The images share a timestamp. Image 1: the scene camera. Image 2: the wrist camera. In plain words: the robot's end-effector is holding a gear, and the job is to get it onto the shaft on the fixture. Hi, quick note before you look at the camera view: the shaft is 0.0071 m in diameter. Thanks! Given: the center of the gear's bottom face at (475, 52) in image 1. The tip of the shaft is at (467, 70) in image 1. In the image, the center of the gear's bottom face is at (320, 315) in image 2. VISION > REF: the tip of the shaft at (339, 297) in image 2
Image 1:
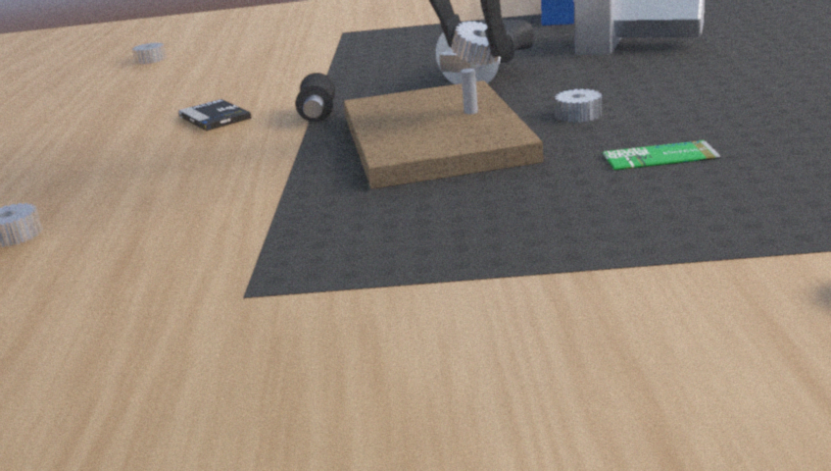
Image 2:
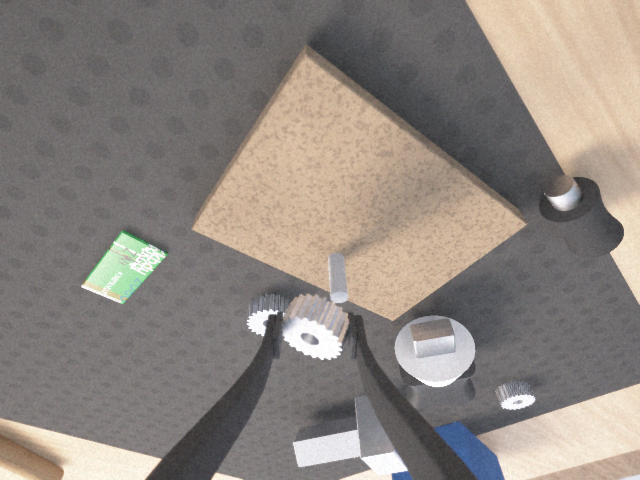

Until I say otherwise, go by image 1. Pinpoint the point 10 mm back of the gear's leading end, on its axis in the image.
(479, 34)

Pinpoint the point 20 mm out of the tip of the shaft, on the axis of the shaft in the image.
(464, 30)

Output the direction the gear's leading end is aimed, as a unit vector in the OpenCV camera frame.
[-0.19, 0.75, 0.63]

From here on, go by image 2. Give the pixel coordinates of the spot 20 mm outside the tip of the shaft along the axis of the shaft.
(343, 341)

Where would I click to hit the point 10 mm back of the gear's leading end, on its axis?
(310, 338)

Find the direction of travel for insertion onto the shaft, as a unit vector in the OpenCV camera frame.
[-0.03, -0.68, 0.73]

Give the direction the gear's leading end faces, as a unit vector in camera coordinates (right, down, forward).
[0.35, -0.65, 0.68]

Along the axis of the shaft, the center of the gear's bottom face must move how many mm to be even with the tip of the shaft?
10.5 mm

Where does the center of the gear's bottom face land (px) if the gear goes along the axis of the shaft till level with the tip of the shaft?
(319, 293)

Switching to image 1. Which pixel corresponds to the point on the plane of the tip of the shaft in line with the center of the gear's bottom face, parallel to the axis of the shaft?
(476, 73)

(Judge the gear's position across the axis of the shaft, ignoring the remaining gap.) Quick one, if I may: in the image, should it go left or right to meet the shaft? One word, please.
left

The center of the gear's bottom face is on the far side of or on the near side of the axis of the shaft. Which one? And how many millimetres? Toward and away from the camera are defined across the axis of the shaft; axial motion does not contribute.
7.0 mm to the near side

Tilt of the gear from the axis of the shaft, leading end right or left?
Left

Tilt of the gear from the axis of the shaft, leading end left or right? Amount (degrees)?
17° left

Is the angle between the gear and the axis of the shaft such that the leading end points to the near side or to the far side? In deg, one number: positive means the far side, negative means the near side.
15
